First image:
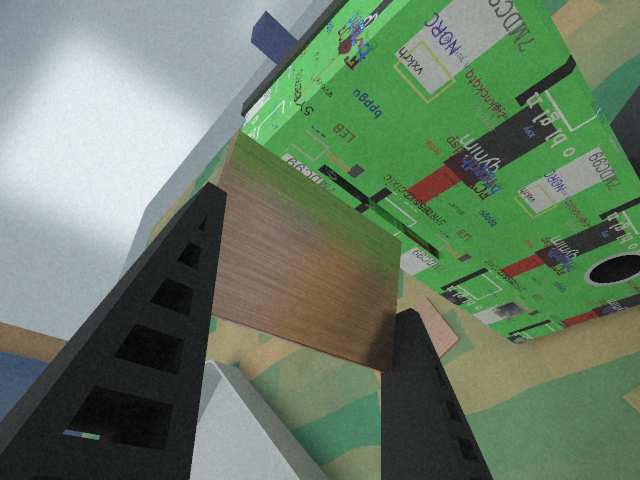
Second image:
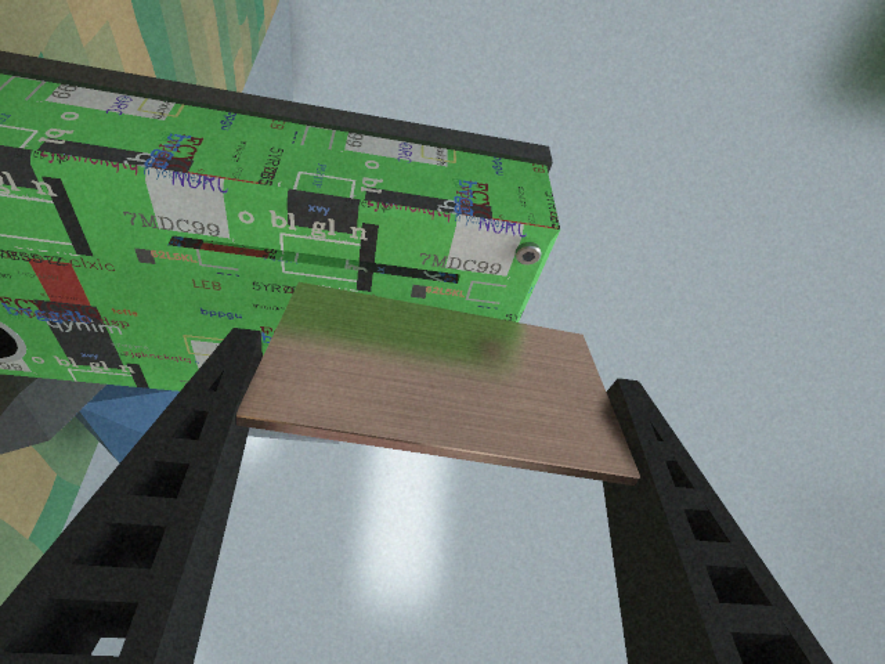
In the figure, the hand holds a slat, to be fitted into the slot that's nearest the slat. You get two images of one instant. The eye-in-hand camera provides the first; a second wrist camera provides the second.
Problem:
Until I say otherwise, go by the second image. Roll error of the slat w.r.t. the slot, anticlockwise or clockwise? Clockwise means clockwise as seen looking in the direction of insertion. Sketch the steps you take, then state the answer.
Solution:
Across its leading end, its midline runs from (300,286) to (578,337)
Matched to the slot, that would run from (300,289) to (580,334)
So it's rolled about 2° clockwise
So: Clockwise
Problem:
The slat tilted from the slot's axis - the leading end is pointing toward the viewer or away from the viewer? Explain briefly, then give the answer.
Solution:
If it were straight, the slat would be seen about 48° from end-on
It's seen about 31° from end-on
Its rear end leans 48 - 31 = 17° toward the viewer, so its leading end points away from the viewer
So: Away
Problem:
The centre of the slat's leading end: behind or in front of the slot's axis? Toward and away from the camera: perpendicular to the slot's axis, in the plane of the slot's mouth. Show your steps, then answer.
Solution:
The second image: leading end at (444,312), slot at (318,260)
The first image: leading end at (331,195), slot at (390,218)
Let g be the gap along the axis, d the offset away from the second image's camera, and s the offset to the right in the second image
s ≈ 27.7 mm
In the second image it looks 4.6 mm out along the axis: 0.7 g + 0.71 d - 0.12 s = 4.6
In the first image it looks -8.6 mm out along the axis: 0.74 g - 0.37 d - 0.56 s = -8.6
Solving: g = 10.0 mm, d = 1.3 mm
So: Behind
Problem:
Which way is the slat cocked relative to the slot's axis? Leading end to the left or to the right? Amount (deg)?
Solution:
Right, 3°
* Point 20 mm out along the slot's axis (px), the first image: (398,269)
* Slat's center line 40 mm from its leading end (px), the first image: (305,346)
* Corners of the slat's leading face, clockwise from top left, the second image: (301,281), (580,333), (577,341), (300,290)
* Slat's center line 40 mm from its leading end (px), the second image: (445,452)
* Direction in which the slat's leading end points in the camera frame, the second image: [0.00, -0.55, 0.84]
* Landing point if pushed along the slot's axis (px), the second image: (444,279)
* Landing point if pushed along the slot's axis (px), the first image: (331,171)
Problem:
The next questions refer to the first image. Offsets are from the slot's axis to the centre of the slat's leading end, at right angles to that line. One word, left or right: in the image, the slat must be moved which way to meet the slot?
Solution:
right
